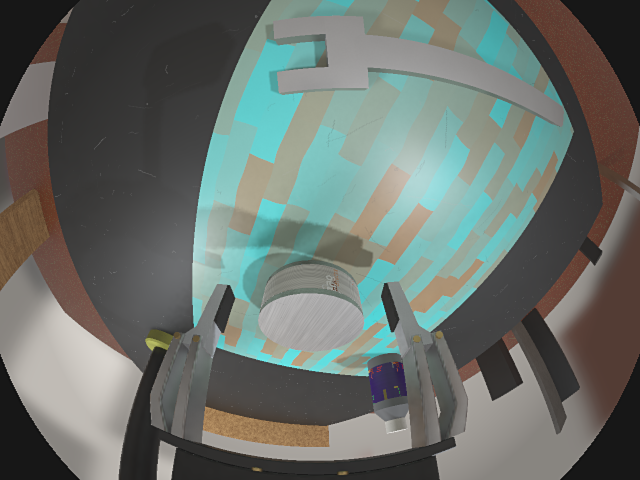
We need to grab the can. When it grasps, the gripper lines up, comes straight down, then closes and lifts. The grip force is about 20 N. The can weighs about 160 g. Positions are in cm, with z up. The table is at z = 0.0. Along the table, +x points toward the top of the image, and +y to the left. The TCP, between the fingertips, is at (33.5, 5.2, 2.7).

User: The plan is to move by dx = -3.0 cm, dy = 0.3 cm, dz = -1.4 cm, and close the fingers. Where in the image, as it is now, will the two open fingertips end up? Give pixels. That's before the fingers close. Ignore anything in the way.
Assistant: (243, 302) and (368, 301)

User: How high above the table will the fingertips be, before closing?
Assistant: 1.3 cm

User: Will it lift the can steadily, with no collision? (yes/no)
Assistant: yes
